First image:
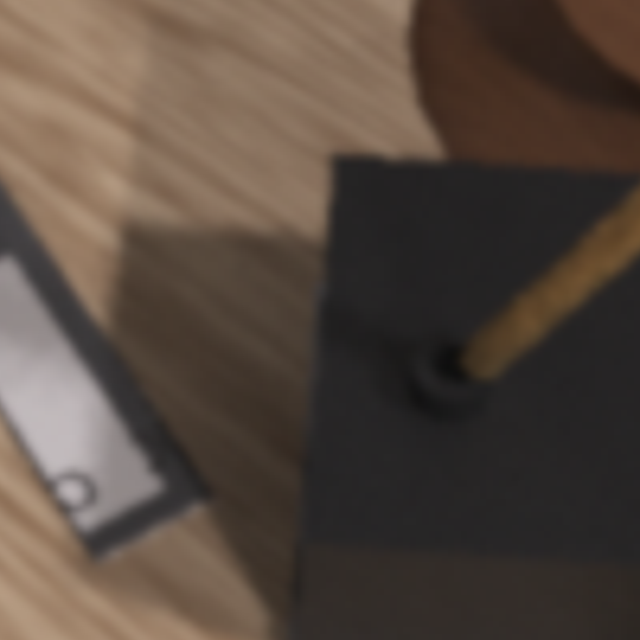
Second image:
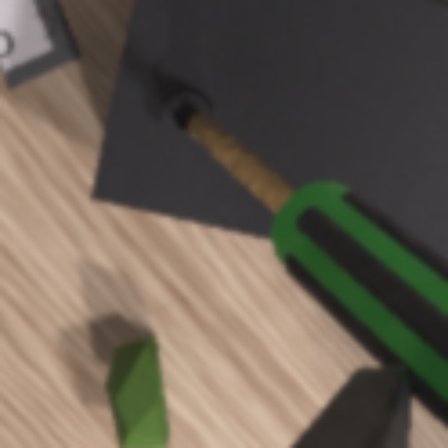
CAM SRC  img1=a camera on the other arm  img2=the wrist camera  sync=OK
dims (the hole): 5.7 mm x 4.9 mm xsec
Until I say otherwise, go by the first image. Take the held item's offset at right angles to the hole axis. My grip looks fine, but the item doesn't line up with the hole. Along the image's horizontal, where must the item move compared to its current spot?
To the left of it.

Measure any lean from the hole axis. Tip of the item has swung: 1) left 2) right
1

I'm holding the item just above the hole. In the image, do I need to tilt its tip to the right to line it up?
Yes

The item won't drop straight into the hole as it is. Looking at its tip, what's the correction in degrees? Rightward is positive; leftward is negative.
+23°
